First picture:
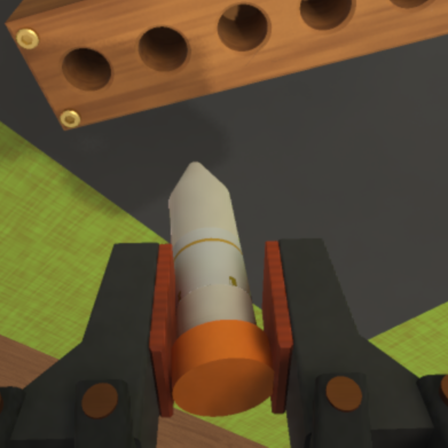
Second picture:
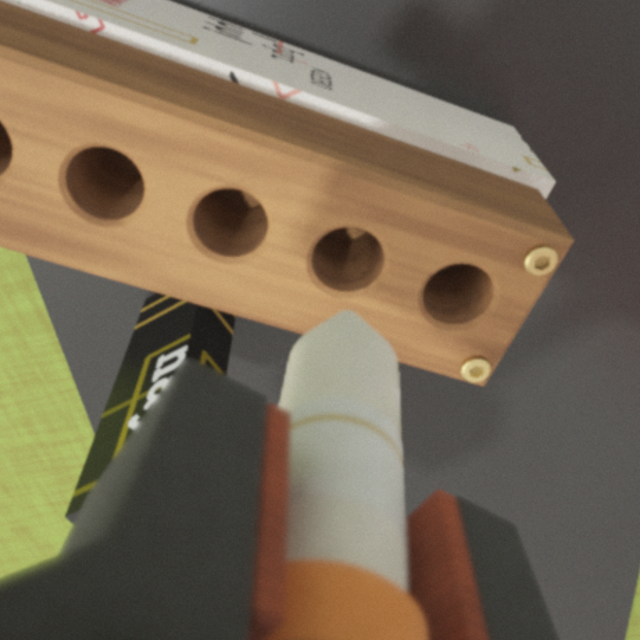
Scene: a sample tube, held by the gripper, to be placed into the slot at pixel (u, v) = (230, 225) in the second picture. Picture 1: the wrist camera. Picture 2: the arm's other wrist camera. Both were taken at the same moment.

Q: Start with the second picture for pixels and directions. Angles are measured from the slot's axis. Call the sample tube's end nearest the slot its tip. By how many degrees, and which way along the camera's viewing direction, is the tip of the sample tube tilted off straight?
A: 3° away from the camera
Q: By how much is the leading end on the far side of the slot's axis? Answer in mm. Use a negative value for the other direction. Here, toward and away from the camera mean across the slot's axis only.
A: -8.0
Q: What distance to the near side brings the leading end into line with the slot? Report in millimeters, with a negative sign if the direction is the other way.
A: -8.0
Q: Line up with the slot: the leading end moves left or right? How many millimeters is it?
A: 20.7 mm left
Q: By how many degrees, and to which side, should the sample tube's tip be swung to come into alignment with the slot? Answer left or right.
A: 5 degrees, left
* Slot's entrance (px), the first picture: (242, 30)
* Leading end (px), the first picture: (195, 167)
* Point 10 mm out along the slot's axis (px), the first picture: (244, 44)
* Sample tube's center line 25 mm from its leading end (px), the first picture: (205, 240)
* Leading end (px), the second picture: (347, 320)
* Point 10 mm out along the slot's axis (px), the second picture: (225, 248)
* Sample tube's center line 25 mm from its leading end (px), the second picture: (338, 430)
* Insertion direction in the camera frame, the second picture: [0.00, -0.55, 0.84]
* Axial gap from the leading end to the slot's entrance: 44.4 mm
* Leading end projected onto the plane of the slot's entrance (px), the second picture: (336, 197)
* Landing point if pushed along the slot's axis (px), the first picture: (197, 80)
